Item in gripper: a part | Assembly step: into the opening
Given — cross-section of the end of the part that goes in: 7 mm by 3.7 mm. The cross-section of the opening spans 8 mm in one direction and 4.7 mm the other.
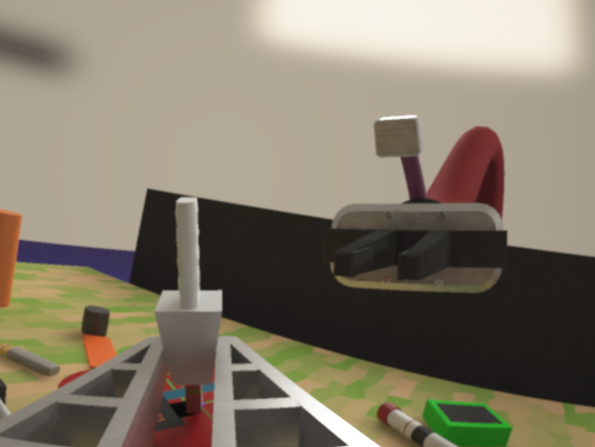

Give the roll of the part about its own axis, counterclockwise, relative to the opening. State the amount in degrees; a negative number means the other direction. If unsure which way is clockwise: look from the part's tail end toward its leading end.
-25.9
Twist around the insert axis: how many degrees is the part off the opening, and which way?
25.9°, clockwise
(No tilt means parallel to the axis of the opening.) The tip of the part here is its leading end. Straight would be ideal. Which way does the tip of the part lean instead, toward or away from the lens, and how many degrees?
Away from the lens, 1.9°
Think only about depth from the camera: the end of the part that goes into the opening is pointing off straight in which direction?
Away from the camera
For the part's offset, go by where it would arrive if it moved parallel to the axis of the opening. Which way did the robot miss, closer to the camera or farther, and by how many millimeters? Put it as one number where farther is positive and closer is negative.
-1.7 mm
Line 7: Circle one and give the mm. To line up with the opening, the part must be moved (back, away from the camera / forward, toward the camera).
Back, away from the camera, 1.7 mm
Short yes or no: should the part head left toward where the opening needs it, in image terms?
Yes
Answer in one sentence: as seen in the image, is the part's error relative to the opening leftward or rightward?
Its error is rightward.
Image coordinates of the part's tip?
(194, 406)
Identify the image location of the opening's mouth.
(182, 409)
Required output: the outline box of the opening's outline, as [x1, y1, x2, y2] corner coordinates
[168, 400, 197, 417]
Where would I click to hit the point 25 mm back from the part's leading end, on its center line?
(190, 317)
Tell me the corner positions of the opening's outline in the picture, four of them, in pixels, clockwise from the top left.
(168, 404), (185, 400), (197, 414), (179, 417)
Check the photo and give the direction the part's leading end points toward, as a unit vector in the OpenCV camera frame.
[0.02, 1.00, 0.03]
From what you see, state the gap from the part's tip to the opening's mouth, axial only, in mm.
1.6
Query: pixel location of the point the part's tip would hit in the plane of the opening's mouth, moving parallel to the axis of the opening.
(195, 411)
